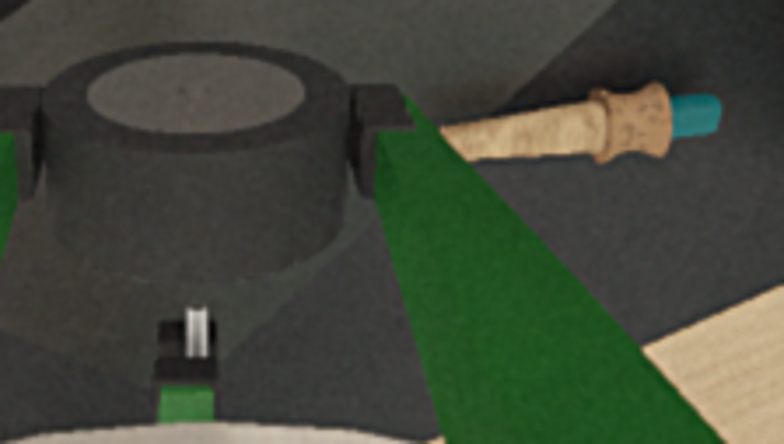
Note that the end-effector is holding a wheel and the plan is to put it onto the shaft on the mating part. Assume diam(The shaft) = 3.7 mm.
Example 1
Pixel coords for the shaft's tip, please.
(197, 305)
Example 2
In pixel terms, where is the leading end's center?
(198, 210)
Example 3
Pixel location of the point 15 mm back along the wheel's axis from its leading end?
(196, 127)
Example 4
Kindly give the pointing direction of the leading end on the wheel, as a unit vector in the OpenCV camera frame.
[0.01, 0.95, 0.32]
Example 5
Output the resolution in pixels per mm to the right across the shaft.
5.5
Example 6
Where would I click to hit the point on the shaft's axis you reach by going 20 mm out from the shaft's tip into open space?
(196, 207)
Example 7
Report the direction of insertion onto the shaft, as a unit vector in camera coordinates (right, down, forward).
[0.00, 0.94, 0.34]
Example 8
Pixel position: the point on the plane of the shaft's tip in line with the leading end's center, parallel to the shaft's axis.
(198, 334)
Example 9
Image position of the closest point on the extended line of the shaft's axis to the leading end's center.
(196, 185)
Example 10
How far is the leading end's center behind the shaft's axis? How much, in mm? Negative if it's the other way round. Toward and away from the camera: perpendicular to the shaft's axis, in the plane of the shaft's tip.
-9.2
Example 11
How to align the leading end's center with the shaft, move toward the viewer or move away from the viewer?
away
